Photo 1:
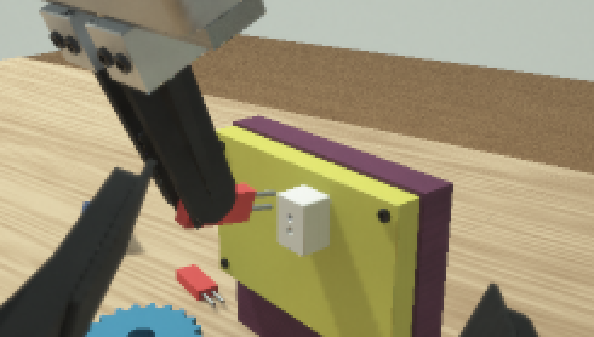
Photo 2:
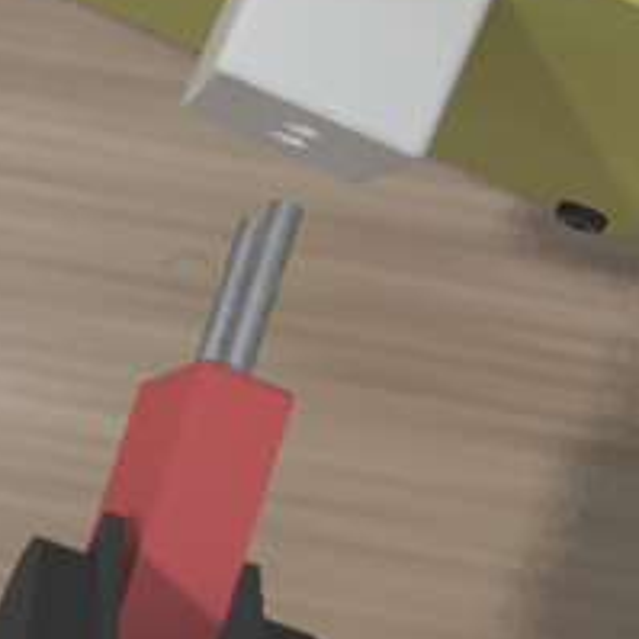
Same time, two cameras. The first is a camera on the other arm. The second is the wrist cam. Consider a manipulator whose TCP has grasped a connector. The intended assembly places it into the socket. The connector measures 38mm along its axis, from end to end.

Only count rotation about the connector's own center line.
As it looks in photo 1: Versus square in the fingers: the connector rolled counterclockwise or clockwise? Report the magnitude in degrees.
7.1 degrees clockwise
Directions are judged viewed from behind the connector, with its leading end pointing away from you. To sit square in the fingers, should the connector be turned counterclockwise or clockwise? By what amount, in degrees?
7.1 degrees counterclockwise
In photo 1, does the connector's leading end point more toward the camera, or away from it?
Away
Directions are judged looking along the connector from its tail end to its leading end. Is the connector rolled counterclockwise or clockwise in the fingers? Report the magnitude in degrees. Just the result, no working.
7.1 degrees clockwise
